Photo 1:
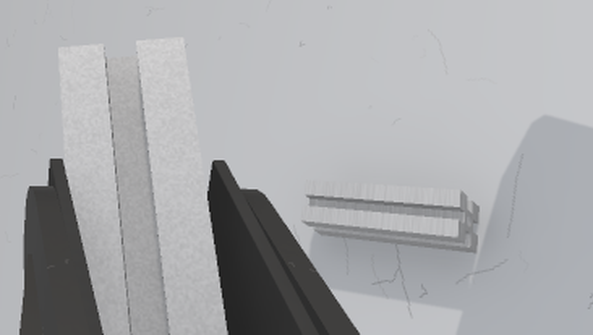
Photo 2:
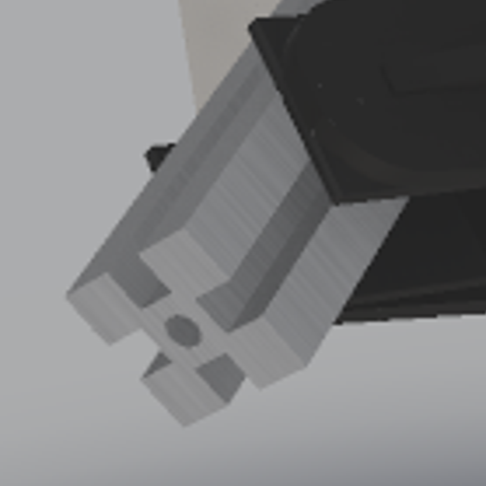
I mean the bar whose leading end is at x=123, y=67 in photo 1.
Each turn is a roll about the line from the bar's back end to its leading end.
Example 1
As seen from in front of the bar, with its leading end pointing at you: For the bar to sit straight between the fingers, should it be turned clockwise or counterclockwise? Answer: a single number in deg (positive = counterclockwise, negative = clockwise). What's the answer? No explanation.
14
